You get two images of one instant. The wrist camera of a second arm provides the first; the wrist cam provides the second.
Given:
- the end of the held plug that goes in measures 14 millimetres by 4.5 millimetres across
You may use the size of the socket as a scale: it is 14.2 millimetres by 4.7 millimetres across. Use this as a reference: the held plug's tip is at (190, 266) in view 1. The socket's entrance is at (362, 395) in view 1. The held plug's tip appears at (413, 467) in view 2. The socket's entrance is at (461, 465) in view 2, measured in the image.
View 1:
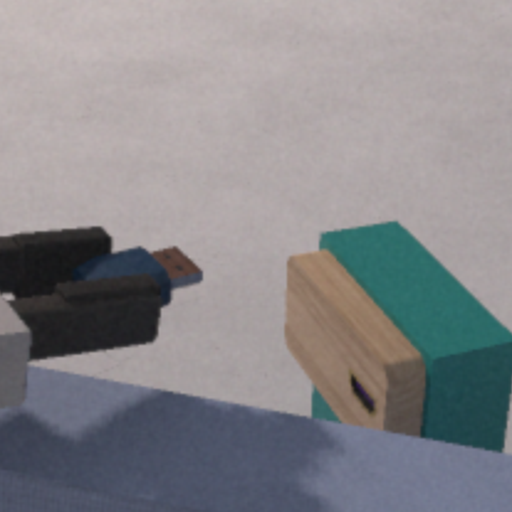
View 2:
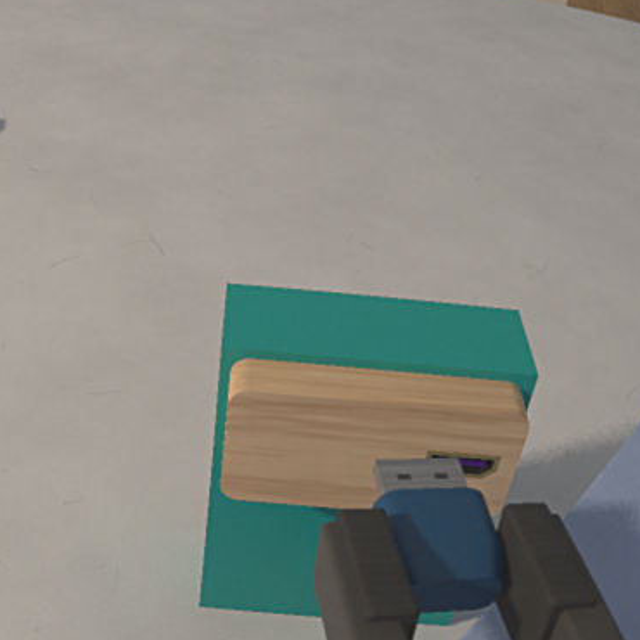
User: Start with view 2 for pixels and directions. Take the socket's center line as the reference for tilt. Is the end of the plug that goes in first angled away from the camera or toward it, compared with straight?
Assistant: toward
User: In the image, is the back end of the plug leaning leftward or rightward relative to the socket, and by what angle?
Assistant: Rightward, 8°
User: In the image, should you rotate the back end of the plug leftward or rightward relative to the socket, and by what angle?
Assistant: Leftward, 8°
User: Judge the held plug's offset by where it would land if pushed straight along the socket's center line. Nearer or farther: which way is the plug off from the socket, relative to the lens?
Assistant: Nearer
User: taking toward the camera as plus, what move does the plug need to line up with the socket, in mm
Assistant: -39 mm
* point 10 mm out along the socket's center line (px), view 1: (326, 403)
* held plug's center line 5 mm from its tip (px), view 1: (171, 271)
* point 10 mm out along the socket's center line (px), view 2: (466, 498)
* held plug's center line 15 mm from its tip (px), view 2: (435, 537)
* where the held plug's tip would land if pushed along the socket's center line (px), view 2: (395, 328)
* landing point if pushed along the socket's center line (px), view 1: (335, 241)
